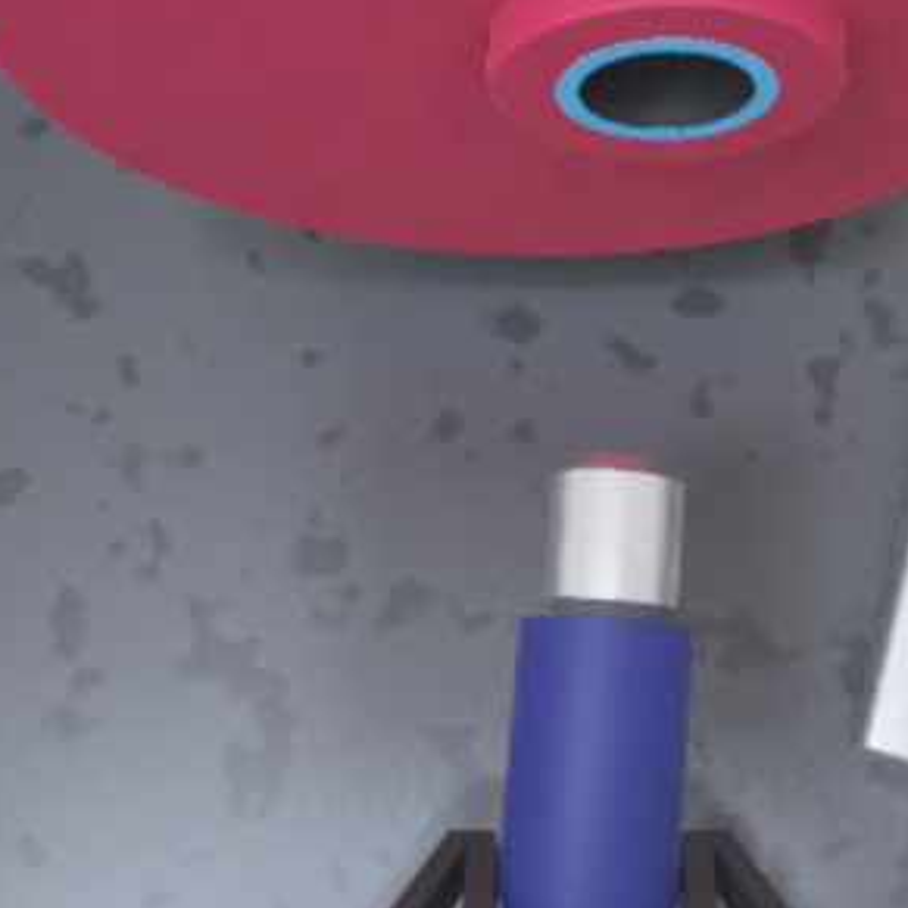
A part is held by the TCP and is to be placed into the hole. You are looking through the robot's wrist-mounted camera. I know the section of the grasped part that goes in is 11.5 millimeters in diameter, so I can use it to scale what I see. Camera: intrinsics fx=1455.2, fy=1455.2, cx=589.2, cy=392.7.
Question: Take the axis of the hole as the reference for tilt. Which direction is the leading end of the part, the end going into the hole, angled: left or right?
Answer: right

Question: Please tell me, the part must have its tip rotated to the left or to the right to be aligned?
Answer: To the left.

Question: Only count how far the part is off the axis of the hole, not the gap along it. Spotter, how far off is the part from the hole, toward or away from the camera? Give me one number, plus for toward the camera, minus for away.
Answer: -32.7 mm

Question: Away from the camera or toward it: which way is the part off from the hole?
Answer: away

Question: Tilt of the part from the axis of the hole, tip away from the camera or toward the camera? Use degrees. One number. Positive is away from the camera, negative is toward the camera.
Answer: -1.0
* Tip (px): (619, 462)
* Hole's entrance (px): (666, 92)
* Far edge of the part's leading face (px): (620, 471)
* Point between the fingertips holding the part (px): (589, 850)
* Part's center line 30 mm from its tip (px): (592, 821)
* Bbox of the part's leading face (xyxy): [573, 453, 665, 471]
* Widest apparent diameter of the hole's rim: 179 px
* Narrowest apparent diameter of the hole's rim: 80 px
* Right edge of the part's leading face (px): (666, 466)
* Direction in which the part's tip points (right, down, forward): [0.08, -0.97, 0.23]
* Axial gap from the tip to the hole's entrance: 19.0 mm
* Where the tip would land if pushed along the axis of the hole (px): (618, 255)
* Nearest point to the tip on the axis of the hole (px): (670, 361)
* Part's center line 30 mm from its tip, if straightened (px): (621, 823)
